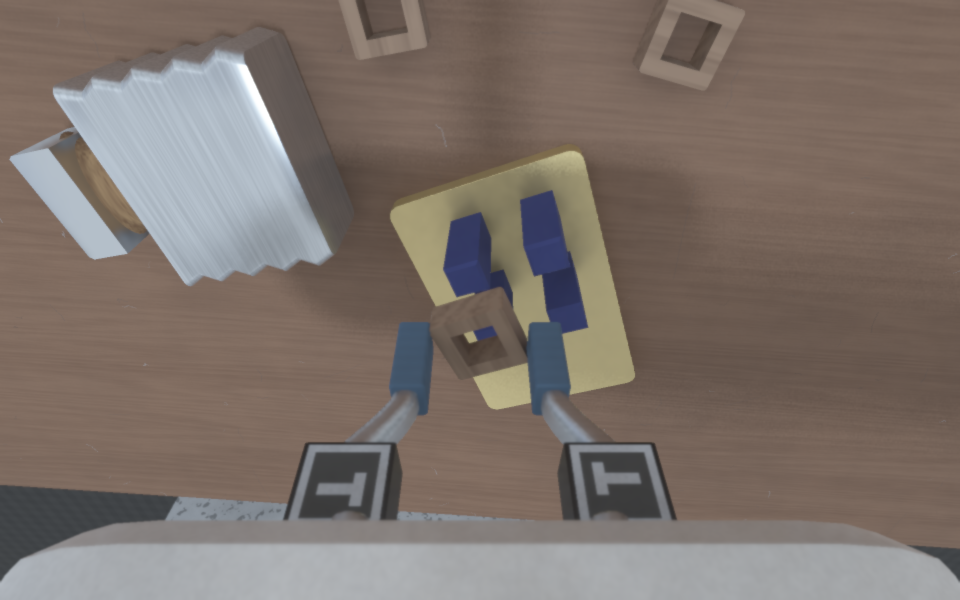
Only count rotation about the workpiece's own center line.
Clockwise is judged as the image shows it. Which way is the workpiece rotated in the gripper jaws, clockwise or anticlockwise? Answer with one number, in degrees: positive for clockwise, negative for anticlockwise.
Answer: -22.4

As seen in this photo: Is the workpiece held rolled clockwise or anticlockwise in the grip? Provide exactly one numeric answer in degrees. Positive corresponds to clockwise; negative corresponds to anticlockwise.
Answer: -22.4
